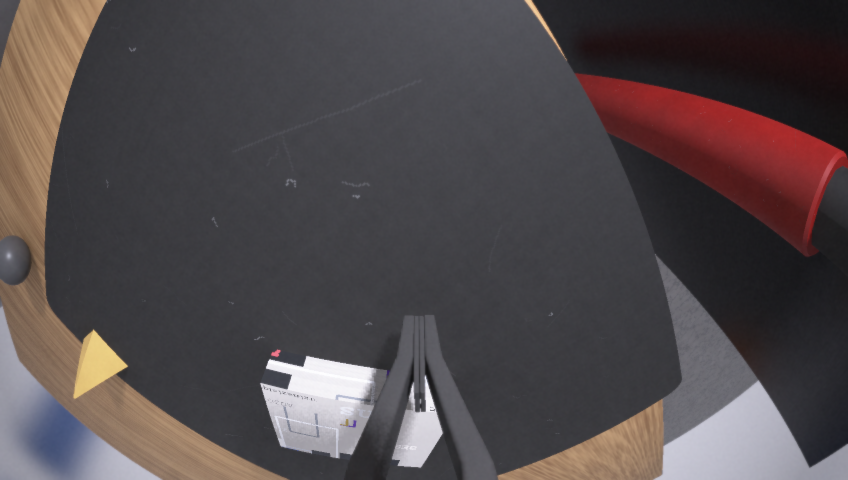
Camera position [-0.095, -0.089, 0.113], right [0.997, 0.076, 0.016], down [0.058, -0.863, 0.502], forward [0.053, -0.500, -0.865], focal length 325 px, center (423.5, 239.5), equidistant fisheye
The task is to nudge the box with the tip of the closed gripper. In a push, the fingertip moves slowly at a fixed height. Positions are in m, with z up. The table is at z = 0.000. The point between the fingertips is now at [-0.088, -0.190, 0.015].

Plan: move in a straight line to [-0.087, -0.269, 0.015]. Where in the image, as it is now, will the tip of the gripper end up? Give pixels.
[411, 416]

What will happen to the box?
It slides, and turns clockwise by about 20° (seen from above).
